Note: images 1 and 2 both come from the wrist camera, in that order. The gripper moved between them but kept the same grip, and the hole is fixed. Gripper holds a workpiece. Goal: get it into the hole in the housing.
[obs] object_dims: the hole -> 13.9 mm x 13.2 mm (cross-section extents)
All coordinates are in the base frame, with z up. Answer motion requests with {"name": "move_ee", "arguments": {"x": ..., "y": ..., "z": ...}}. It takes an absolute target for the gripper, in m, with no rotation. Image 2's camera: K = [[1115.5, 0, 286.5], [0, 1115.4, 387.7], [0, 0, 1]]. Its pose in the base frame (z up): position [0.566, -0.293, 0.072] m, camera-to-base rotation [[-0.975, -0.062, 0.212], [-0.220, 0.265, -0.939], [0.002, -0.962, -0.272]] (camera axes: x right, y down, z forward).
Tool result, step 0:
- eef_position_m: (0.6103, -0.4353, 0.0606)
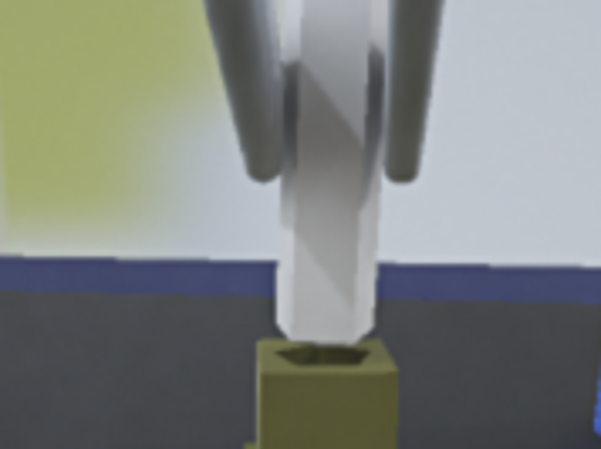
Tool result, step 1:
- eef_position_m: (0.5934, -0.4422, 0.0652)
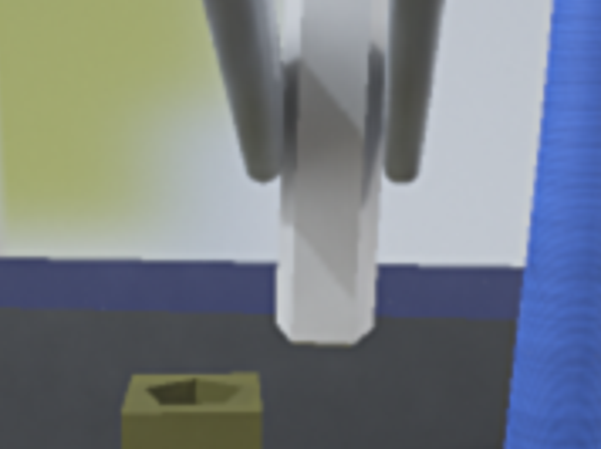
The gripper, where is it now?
(0.5934, -0.4422, 0.0652)

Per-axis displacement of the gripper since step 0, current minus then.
(-0.0169, -0.0069, 0.0046)
